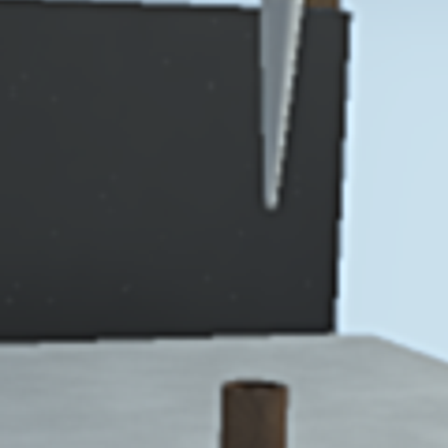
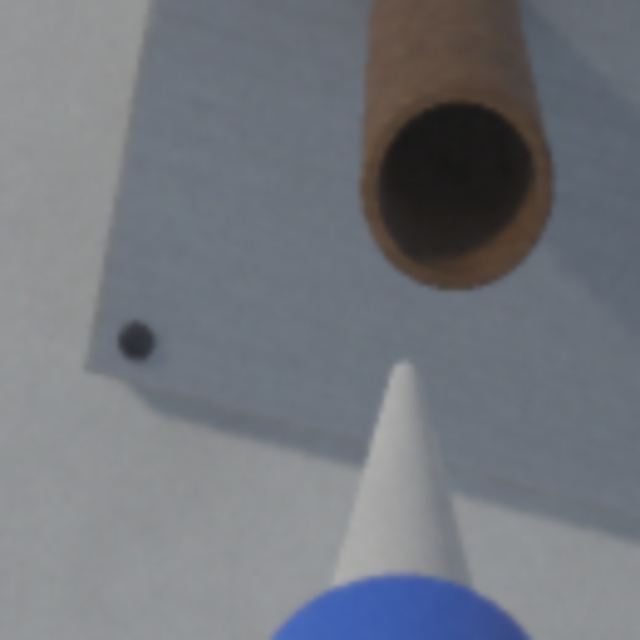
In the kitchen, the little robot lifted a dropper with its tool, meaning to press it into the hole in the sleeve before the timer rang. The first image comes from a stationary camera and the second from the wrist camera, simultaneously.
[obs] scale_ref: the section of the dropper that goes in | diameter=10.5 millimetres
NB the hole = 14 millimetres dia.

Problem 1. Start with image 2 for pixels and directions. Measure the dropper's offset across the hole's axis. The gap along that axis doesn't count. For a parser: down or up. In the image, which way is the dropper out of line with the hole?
down
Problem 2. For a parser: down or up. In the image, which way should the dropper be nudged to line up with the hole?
up
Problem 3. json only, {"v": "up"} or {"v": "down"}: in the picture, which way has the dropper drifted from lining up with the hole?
{"v": "down"}
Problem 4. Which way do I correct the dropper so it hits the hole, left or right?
right
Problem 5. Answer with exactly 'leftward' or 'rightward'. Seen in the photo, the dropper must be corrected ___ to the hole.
rightward
